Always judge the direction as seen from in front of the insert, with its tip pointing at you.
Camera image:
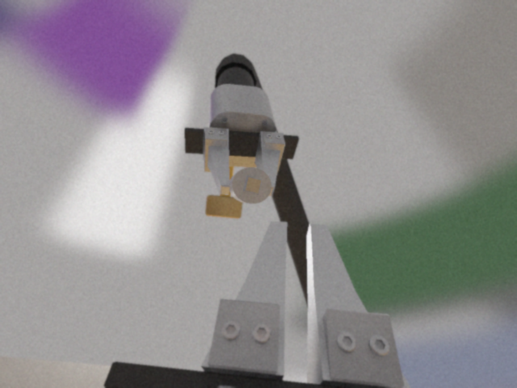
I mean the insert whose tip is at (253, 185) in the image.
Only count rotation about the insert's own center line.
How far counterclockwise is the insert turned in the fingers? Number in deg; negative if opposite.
-12
